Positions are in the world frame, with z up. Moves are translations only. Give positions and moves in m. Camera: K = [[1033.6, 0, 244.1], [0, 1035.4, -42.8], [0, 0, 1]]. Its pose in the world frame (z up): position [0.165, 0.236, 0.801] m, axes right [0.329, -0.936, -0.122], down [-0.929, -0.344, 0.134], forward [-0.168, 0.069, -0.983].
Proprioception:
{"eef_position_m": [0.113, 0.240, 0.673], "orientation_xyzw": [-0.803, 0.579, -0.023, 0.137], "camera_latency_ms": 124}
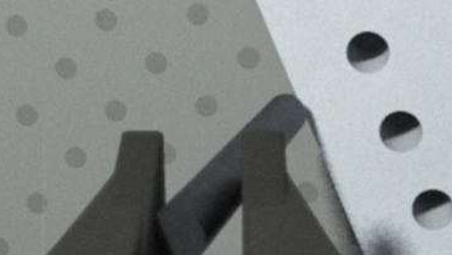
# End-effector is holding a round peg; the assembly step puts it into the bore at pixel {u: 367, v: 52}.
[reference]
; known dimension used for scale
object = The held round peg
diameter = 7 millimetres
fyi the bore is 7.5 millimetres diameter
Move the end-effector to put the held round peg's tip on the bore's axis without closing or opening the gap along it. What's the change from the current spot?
[0.014, -0.010, 0.000]

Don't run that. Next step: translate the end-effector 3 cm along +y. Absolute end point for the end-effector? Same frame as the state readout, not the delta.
[0.113, 0.270, 0.673]
